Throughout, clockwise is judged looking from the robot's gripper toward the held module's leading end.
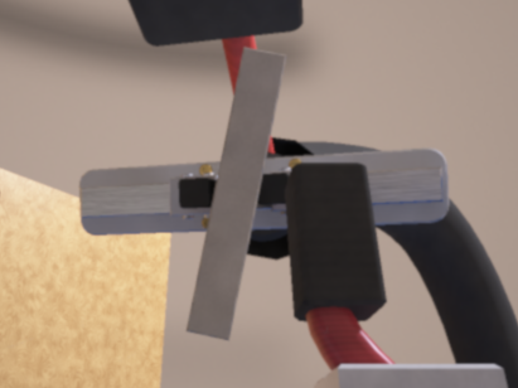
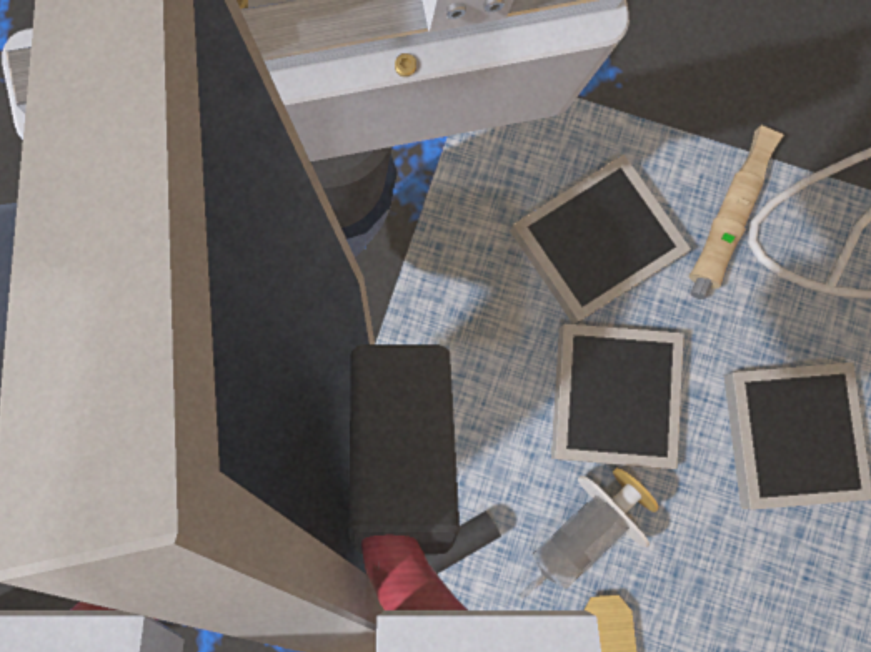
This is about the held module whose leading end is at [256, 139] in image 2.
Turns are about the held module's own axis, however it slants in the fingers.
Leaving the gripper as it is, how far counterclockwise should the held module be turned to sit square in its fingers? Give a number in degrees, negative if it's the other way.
-14
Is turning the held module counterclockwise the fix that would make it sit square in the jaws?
No
